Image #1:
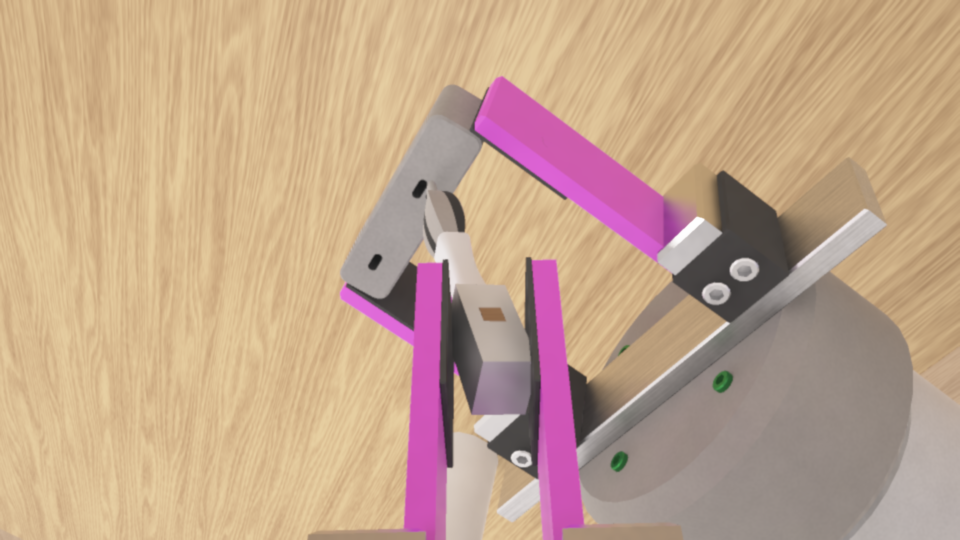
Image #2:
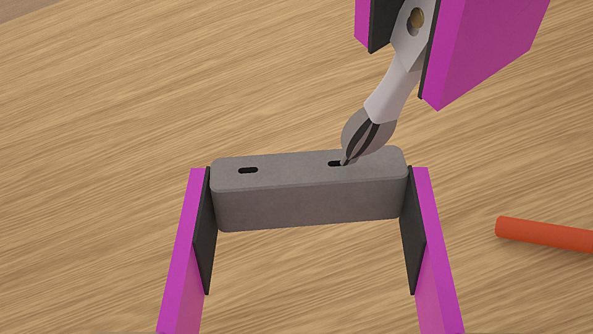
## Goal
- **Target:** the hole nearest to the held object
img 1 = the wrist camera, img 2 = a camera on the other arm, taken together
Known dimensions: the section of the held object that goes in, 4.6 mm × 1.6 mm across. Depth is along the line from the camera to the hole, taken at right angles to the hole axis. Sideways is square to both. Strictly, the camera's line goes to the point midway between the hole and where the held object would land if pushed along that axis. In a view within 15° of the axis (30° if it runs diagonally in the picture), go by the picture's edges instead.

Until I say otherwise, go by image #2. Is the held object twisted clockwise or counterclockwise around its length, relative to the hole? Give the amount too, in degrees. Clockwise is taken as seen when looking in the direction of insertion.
19 degrees counterclockwise

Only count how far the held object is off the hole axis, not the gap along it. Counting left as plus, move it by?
3 mm

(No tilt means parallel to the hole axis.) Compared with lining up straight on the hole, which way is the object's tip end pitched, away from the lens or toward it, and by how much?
Away from the lens, 16°

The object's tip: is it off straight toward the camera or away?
Away, by 16°.

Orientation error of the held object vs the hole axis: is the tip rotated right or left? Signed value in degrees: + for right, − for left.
-15

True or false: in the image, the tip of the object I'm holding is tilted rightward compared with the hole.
False

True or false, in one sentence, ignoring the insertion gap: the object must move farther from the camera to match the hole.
True, it must move farther from the camera.

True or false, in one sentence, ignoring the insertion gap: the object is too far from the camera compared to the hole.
False, it is not too far from the camera.

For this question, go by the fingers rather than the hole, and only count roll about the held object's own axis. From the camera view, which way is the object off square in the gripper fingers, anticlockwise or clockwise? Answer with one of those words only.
clockwise

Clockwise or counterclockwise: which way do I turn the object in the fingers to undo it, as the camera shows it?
counterclockwise
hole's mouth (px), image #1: (419, 189)
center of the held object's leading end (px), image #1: (430, 190)
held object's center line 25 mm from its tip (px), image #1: (453, 252)
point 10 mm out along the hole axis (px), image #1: (409, 213)
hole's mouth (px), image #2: (337, 163)
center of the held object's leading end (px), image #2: (348, 162)
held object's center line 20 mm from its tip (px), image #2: (375, 119)
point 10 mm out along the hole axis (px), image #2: (339, 133)
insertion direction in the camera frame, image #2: [0.02, 0.71, 0.70]
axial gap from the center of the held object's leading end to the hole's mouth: 2 mm
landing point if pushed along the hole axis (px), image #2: (347, 167)
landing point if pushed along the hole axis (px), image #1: (432, 185)
